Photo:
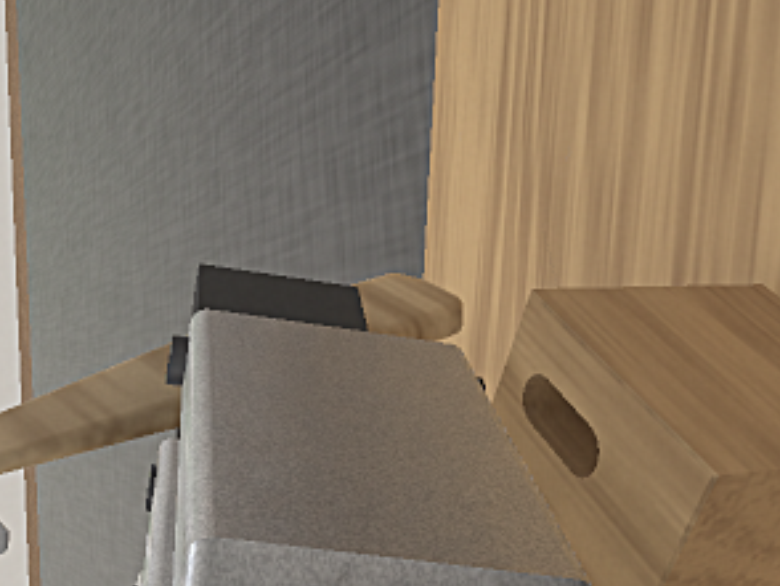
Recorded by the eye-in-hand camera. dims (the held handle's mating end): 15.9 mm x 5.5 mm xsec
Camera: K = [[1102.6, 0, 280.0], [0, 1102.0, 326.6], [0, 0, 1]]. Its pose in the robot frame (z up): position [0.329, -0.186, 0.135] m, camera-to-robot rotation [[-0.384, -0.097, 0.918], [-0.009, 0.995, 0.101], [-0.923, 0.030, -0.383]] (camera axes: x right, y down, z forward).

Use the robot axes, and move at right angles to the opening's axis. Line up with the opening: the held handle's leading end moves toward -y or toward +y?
+y
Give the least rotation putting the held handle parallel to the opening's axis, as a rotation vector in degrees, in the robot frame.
[10, 19, 0]
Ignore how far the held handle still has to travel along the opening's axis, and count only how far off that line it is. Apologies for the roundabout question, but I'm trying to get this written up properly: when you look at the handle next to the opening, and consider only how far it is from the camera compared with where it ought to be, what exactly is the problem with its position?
It's too far from the camera
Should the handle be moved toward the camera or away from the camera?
toward the camera
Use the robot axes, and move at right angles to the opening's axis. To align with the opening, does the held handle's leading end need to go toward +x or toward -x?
-x
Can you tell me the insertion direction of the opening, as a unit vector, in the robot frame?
[0.00, 0.00, -1.00]
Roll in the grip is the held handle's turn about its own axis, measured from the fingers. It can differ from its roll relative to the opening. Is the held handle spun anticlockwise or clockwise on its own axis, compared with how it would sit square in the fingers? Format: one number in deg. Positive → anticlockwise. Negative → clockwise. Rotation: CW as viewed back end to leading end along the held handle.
5.6
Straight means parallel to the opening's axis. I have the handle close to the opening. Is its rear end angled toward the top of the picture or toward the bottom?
Bottom
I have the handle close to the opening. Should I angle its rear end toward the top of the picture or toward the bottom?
Top
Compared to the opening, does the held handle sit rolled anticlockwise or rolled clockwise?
anticlockwise
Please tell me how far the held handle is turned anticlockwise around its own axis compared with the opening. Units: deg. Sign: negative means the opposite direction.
5.6
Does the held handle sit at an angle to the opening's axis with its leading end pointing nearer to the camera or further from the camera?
further
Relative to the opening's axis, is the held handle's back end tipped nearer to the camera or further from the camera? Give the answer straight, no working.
nearer
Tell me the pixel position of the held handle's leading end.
x=439, y=297
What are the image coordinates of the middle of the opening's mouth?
x=559, y=424
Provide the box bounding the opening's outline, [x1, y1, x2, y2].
[523, 374, 598, 477]
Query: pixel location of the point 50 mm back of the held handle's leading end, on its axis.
x=180, y=384
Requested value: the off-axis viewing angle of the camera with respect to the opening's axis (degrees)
53.7°
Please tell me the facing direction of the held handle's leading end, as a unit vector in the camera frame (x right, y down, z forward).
[0.74, -0.23, 0.64]
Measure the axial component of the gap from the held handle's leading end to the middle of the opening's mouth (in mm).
4.6 mm
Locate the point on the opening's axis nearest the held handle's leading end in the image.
x=530, y=426
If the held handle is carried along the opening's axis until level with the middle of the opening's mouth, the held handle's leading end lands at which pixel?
x=464, y=297
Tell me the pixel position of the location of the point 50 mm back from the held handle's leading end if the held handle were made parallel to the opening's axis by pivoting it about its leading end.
x=119, y=305
